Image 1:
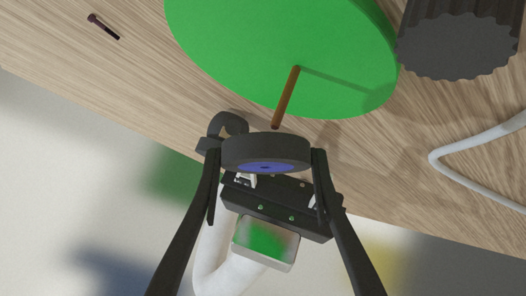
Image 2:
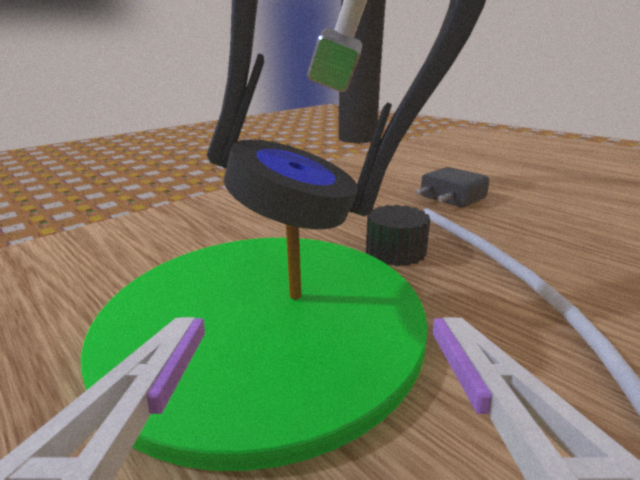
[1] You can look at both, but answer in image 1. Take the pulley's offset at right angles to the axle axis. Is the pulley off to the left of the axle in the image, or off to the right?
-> It's off to the left.
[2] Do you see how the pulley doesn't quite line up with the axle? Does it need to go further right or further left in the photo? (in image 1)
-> It needs to go further right.
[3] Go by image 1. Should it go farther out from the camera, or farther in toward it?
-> Farther in toward the camera, 4 mm.
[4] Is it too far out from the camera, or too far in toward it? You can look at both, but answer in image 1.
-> Too far out from the camera, 4 mm.
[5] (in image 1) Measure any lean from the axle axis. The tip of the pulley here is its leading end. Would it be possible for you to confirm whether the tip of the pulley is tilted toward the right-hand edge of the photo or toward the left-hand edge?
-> It is tilted toward the left-hand edge.
